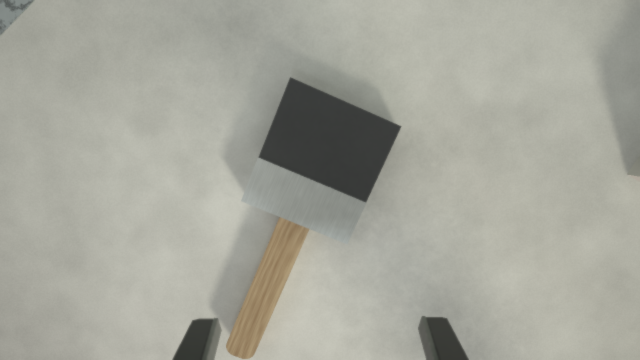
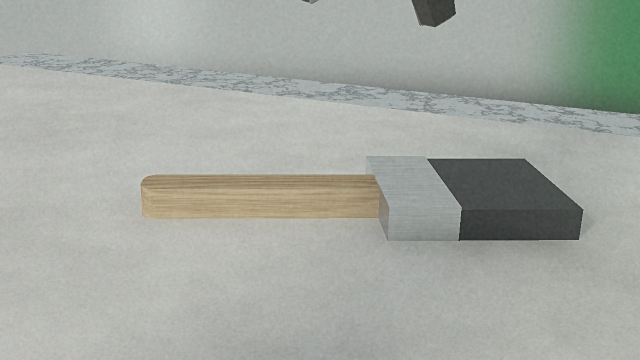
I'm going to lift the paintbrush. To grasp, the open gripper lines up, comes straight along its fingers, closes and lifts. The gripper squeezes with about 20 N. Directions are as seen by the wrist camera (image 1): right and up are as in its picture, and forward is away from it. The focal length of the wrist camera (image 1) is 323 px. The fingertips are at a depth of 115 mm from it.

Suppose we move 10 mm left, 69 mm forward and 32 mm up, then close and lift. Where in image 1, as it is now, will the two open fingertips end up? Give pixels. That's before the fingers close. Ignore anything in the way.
(240, 214) and (364, 213)

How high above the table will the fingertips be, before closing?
7 mm

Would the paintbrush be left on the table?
No.

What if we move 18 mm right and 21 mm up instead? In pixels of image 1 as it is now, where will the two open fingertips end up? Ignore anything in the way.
(272, 265) and (471, 264)

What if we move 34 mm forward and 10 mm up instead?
(243, 269) and (396, 268)
